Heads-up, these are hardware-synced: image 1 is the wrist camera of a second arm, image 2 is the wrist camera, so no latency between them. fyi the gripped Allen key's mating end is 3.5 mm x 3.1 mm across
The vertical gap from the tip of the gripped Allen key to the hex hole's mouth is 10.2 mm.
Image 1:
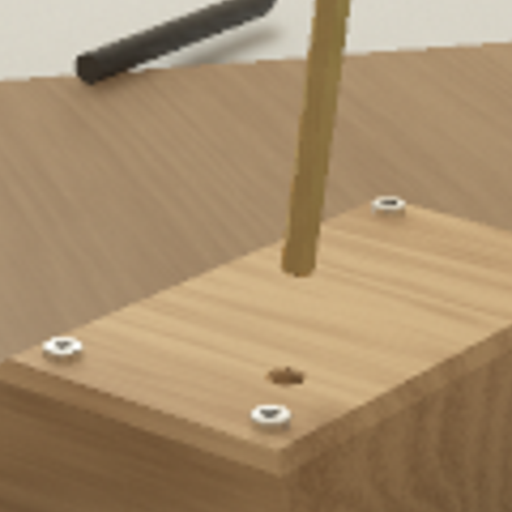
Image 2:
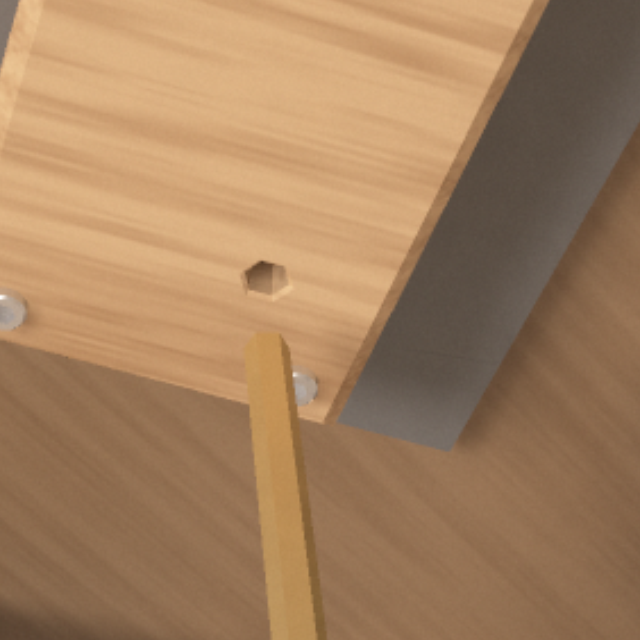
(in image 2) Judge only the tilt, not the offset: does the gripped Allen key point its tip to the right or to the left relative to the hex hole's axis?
left
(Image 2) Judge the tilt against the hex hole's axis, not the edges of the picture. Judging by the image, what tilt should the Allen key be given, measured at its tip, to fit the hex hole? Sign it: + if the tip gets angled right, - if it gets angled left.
5.5°
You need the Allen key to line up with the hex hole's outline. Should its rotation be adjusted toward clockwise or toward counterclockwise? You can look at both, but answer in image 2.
It should be adjusted toward clockwise.
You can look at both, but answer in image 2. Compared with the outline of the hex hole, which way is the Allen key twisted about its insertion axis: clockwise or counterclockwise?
It's twisted counterclockwise.
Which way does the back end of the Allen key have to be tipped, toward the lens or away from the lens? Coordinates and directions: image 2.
Away from the lens
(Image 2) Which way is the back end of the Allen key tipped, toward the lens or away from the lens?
Toward the lens
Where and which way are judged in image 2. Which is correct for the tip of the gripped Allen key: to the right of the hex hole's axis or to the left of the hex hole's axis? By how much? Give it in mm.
0.2 mm right
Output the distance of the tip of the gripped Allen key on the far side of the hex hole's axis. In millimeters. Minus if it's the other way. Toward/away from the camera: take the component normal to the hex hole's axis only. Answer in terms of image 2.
-2.2
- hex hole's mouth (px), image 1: (286, 376)
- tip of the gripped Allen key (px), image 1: (296, 272)
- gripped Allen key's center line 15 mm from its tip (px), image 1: (316, 123)
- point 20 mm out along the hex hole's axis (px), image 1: (288, 182)
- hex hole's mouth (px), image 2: (266, 281)
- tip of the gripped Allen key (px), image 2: (266, 346)
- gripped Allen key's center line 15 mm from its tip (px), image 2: (281, 480)
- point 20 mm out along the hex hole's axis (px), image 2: (259, 457)
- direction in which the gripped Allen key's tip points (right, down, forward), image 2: [0.00, -0.57, 0.82]
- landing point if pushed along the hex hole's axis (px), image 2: (269, 261)
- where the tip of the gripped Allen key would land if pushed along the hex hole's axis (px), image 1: (295, 369)
